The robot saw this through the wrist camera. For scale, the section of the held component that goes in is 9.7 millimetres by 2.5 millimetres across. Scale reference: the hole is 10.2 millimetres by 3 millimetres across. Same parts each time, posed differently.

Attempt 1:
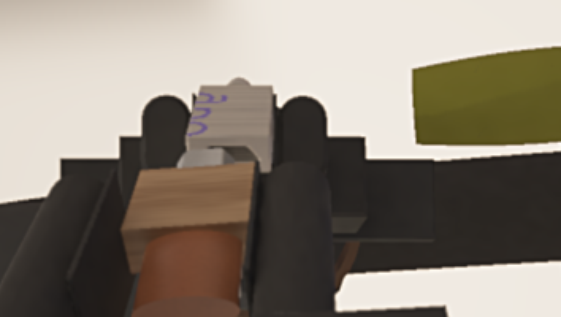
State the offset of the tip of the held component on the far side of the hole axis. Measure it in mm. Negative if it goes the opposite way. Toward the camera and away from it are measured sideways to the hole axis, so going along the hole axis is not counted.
-0.4
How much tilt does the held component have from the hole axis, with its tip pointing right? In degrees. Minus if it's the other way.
-2

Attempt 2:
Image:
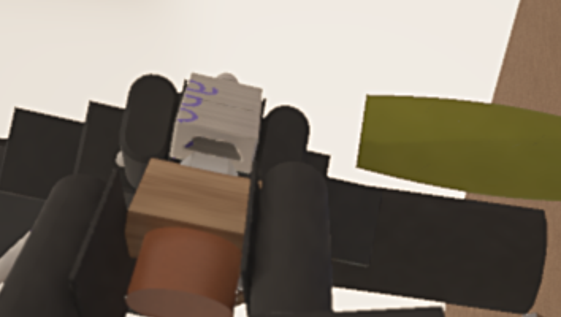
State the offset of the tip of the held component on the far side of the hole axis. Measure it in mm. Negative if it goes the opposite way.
+0.2
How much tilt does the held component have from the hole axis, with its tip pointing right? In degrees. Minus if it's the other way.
0

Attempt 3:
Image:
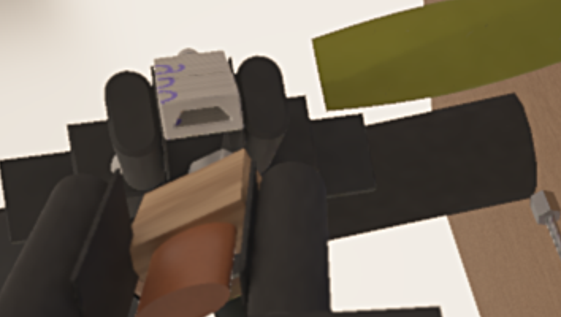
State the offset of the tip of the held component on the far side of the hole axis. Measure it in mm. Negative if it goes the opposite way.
+2.7
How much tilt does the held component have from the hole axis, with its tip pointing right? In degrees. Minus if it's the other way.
+11

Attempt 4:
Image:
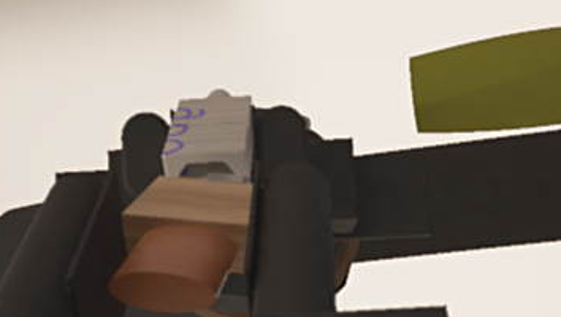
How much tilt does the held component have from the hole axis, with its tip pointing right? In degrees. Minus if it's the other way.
+9

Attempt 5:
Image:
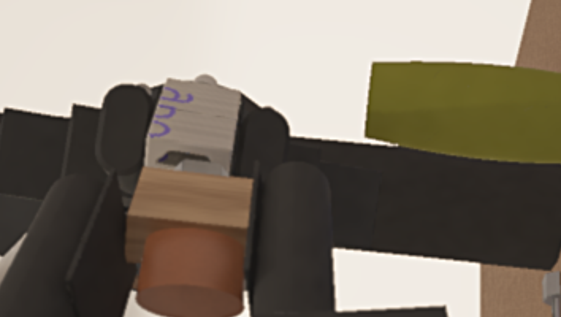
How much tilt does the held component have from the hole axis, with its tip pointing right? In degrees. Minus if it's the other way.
-3

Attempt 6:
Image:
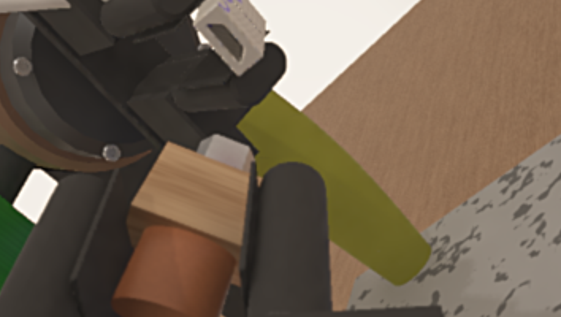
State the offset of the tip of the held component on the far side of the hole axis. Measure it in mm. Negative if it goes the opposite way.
+2.8
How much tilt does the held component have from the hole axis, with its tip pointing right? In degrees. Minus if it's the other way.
+7

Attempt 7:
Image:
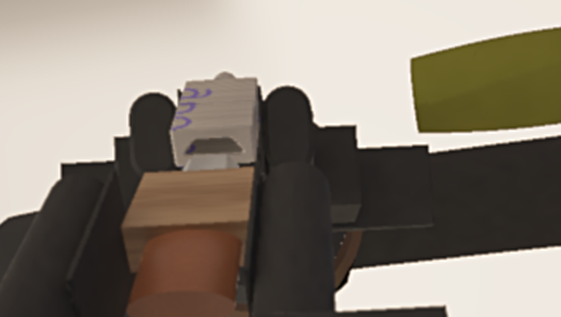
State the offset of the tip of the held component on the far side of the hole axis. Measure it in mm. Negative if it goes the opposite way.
-0.2
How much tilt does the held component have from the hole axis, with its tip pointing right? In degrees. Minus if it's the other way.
0

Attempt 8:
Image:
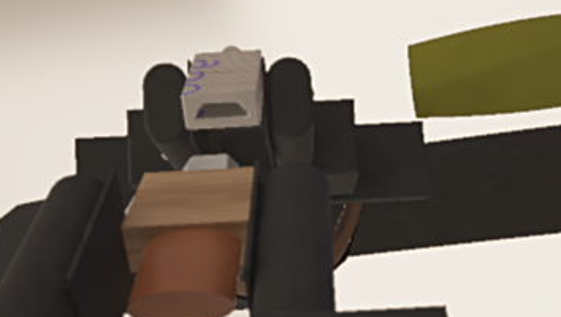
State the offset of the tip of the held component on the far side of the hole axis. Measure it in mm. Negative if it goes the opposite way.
0.0
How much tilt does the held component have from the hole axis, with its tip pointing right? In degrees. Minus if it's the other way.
0
